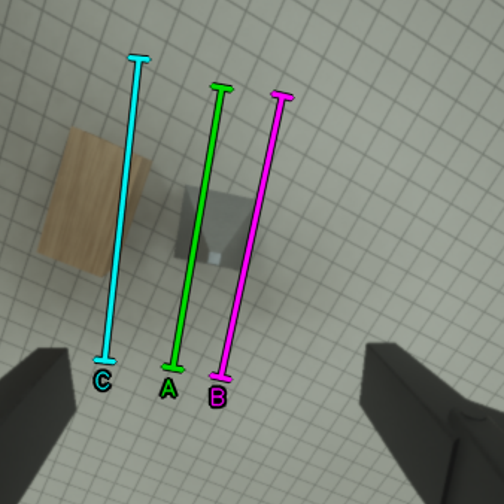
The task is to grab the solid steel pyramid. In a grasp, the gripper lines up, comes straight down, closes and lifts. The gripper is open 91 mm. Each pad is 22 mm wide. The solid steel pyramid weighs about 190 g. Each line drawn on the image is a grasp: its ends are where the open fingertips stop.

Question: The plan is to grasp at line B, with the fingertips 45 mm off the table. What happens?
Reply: It's held firmly, and lifts cleanly.
